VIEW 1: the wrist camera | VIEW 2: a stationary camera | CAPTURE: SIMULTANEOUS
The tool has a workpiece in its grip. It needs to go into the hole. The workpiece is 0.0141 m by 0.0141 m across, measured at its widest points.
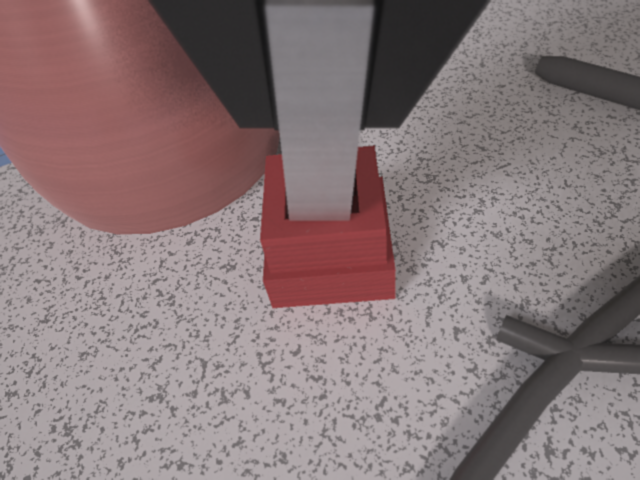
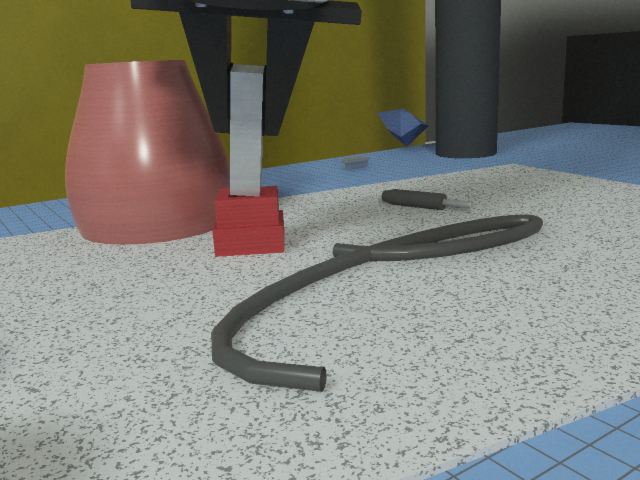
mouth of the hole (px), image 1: x=321, y=189
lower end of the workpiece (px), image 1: x=319, y=195
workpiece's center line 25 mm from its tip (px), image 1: x=319, y=128
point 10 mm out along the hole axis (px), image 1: x=316, y=159
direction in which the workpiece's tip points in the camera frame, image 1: [0.00, 0.44, 0.90]
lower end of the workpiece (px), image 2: x=246, y=189
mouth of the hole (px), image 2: x=247, y=192
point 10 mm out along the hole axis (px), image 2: x=245, y=172
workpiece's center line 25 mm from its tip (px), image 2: x=246, y=140
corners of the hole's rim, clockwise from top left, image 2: x=230, y=190, x=266, y=188, x=265, y=195, x=227, y=197
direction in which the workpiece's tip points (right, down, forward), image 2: [-0.07, 0.88, 0.48]
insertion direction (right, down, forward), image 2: [0.05, 0.96, 0.27]
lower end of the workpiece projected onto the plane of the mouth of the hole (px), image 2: x=246, y=194
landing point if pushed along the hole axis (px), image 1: x=320, y=202
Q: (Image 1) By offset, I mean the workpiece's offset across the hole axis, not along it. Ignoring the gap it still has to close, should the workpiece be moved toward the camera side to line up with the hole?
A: No
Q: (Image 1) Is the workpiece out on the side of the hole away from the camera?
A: No
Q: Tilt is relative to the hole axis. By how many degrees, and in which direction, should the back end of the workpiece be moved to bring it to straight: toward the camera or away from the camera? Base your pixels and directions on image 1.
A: 14°, away from the camera
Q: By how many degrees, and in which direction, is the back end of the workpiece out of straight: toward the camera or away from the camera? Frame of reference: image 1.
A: 14°, toward the camera
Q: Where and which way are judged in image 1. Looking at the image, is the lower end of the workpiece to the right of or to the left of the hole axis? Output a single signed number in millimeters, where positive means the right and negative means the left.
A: -0.6
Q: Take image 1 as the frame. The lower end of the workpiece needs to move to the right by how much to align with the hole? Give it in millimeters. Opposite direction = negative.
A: +0.6
